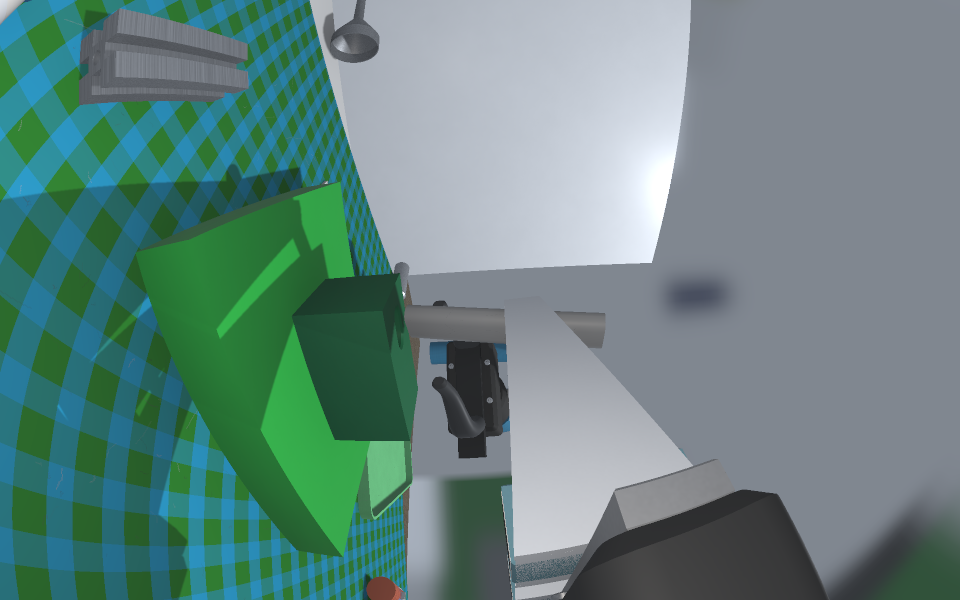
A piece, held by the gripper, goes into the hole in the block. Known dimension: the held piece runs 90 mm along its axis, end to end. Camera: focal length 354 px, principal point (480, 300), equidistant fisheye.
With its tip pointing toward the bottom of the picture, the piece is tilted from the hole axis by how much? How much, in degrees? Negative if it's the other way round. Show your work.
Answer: Tip at (410, 321)
50 mm back along its center line: (513, 327)
If it were straight, that would be at (513, 315)
The difference has a component of 11.9 px toward the bottom of the picture
At about 2.14 px/mm, that's 11.9 / 2.14 = 5.6 mm
Its rear end leans asin(5.6 / 50) = 6° that way, so its tip points toward the top of the picture
Answer: -6
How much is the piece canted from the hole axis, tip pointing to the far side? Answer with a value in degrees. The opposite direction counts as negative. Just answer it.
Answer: 14
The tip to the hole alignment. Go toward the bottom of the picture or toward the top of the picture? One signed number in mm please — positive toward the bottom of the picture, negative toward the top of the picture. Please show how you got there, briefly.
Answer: Tip at (410, 321), hole at (399, 327)
Gap along the axis ≈ 4.7 mm
Pushed straight in, it lands at (401, 321)
Its miss has a component of 5.4 px toward the top of the picture
Scale that way ≈ 2.09 px/mm
Offset = 5.4 / 2.09 = 2.6 mm
Answer: 2.6
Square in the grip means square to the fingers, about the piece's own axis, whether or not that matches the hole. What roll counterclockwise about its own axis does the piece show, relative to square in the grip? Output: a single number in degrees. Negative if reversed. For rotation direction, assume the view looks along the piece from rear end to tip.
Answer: 9
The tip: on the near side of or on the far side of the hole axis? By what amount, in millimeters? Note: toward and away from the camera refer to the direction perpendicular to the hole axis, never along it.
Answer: Unclear from this view: probably between 0.0 mm and 10.0 mm to the far side. A closer look or another angle would help.
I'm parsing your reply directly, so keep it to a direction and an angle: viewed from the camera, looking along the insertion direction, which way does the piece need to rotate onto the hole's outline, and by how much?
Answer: clockwise 16°
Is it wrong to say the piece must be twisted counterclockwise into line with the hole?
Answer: Yes
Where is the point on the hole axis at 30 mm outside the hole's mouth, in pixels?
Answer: (462, 323)
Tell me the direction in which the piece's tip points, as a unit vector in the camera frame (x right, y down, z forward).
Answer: [-0.97, -0.04, 0.22]
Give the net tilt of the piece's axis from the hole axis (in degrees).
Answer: 15°
